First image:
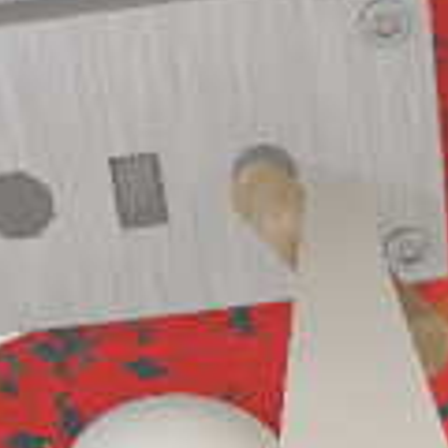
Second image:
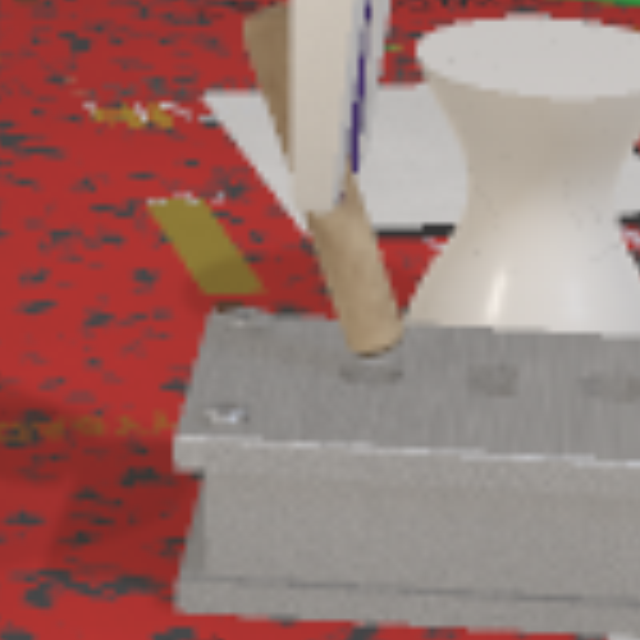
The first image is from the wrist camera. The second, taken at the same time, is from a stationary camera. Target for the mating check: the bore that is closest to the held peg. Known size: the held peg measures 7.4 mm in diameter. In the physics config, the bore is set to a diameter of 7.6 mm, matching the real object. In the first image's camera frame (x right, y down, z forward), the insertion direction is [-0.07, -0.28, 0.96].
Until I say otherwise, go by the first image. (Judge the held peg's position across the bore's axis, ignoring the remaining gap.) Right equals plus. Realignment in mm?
1.2 mm
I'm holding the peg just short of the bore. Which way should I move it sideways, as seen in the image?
Right.
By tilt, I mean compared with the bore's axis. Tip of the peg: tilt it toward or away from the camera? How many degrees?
Away, 2°
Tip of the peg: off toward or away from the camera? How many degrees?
Toward, 2°
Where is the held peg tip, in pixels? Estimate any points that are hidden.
(255, 186)
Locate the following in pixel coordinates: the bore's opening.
(264, 175)
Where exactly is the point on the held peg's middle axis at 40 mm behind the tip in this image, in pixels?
(420, 348)
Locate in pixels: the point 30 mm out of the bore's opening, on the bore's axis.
(278, 296)
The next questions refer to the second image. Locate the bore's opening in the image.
(370, 373)
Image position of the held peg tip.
(379, 348)
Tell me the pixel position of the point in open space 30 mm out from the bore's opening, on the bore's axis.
(375, 128)
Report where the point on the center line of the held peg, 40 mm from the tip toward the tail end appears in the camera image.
(272, 23)
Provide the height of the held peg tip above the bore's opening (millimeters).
3.3 mm
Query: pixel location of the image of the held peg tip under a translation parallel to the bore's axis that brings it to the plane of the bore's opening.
(379, 374)
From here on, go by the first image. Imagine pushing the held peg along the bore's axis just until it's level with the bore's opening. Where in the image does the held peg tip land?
(254, 175)
